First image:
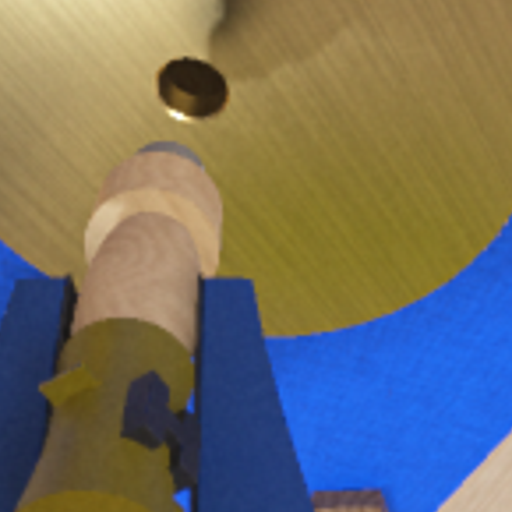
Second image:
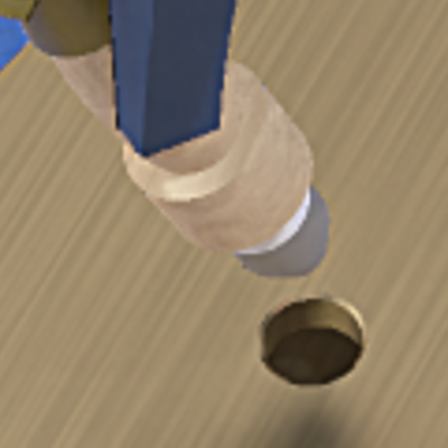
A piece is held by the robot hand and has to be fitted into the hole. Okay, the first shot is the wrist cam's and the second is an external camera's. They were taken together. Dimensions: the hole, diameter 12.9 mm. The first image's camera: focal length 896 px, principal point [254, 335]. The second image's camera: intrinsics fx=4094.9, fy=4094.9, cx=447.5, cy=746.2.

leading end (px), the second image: [298, 250]
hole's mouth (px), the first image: [191, 91]
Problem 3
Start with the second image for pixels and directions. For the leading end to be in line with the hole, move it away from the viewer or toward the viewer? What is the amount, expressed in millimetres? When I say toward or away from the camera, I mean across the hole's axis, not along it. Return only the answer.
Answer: away, 0.1 mm
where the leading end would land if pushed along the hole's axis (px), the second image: [311, 339]
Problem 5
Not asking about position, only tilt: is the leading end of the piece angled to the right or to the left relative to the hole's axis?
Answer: right
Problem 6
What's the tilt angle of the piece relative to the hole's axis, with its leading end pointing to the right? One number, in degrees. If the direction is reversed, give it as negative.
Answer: 19
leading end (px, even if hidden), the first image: [169, 165]
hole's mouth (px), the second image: [312, 339]
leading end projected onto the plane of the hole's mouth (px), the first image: [191, 90]
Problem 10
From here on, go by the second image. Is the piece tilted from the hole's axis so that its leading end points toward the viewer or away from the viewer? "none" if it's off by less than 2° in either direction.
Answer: none
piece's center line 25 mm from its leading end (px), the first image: [155, 234]
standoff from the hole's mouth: 20.7 mm
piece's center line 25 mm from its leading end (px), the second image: [213, 150]
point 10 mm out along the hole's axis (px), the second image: [305, 297]
